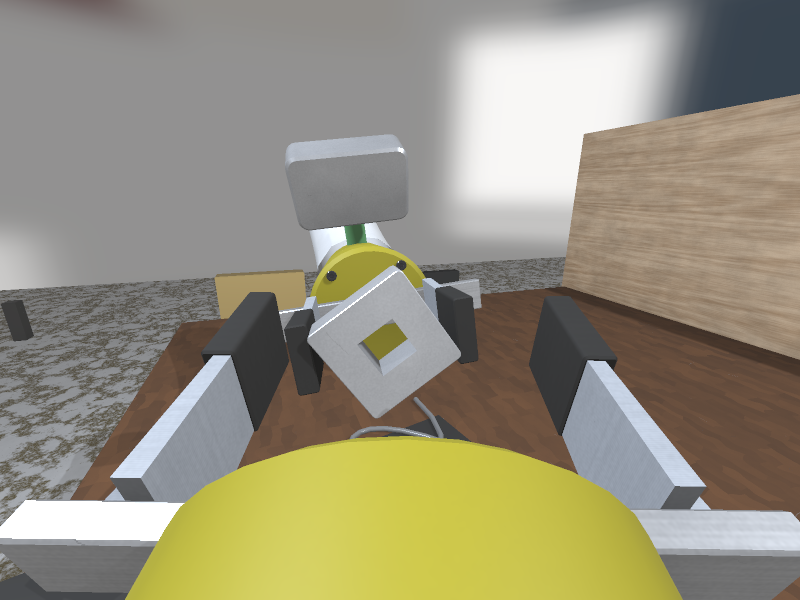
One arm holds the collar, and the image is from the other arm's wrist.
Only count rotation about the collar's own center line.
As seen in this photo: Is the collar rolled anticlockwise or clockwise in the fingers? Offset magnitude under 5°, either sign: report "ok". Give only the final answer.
anticlockwise

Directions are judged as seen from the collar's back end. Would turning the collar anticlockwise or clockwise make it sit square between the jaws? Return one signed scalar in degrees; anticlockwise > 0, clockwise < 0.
28.0

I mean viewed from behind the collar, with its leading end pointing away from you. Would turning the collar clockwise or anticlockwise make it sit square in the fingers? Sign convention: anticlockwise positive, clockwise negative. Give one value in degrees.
28.0
